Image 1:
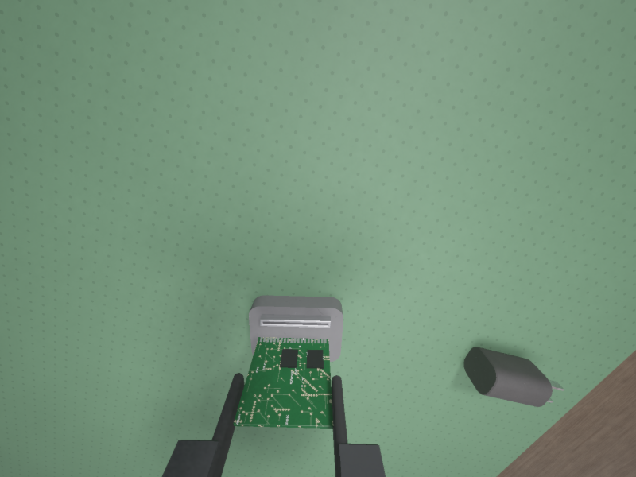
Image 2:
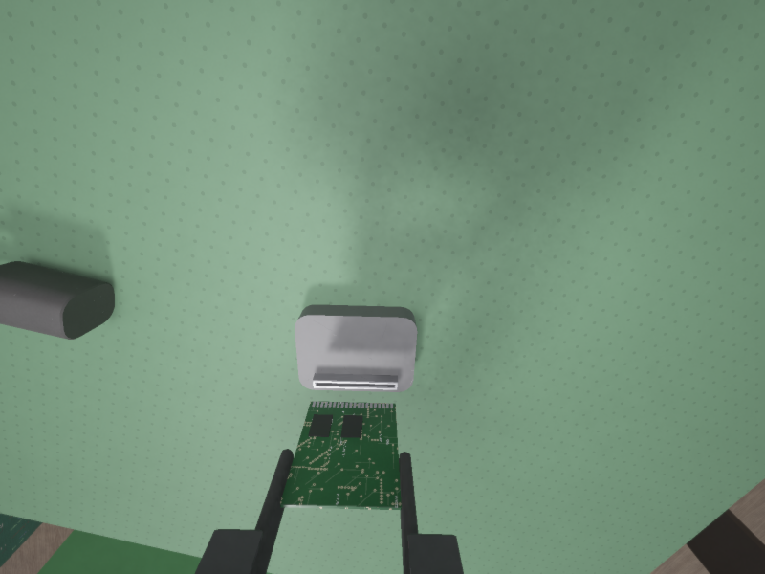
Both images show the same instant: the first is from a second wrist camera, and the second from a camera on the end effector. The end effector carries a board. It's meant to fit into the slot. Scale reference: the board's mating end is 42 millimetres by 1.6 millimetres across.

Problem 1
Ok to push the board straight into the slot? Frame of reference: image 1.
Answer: Yes. It's lined up and straight, so slide it straight in.
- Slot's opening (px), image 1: [295, 324]
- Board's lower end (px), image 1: [293, 338]
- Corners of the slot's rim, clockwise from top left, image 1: [262, 322], [328, 323], [327, 326], [262, 324]
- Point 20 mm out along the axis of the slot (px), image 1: [292, 347]
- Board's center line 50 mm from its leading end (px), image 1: [283, 423]
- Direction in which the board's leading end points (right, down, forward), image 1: [0.01, -0.38, 0.93]
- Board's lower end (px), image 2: [353, 403]
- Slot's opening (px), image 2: [355, 385]
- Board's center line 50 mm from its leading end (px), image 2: [341, 504]
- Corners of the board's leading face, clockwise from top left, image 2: [311, 400], [395, 402], [394, 405], [311, 403]
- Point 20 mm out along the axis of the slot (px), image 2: [351, 412]
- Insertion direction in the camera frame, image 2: [0.01, -0.38, 0.93]
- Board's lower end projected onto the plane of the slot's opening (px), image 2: [355, 385]
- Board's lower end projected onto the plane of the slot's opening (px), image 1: [295, 324]
